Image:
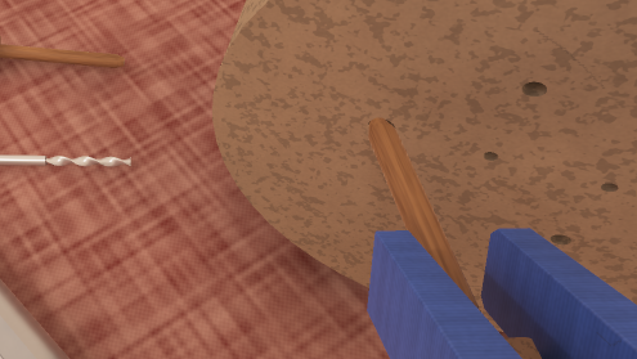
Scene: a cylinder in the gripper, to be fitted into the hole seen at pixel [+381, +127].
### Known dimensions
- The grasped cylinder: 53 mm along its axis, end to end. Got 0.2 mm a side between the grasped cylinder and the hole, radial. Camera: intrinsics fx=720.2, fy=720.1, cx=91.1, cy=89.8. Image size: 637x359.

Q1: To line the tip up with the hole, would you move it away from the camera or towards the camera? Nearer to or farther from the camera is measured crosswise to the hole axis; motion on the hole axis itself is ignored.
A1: Away

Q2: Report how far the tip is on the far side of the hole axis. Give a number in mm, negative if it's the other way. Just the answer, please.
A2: -11.3

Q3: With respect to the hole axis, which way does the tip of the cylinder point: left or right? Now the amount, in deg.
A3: Left, 24°

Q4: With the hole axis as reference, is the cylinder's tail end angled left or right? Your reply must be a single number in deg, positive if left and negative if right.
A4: -24

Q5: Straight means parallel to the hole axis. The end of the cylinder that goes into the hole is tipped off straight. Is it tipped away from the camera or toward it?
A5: away

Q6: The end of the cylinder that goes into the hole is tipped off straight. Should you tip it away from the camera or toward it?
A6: toward

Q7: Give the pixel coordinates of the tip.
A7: [377, 123]

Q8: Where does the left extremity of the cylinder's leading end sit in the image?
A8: [369, 124]

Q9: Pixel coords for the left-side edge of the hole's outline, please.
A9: [367, 124]

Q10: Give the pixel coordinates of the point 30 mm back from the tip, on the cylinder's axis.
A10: [437, 260]

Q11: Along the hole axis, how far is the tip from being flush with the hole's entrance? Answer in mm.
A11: 8.6 mm

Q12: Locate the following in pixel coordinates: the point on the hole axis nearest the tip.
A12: [374, 161]

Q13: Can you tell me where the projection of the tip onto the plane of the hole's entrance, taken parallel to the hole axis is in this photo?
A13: [384, 89]

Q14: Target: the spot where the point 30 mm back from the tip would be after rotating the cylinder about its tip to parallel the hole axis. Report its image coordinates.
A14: [348, 265]
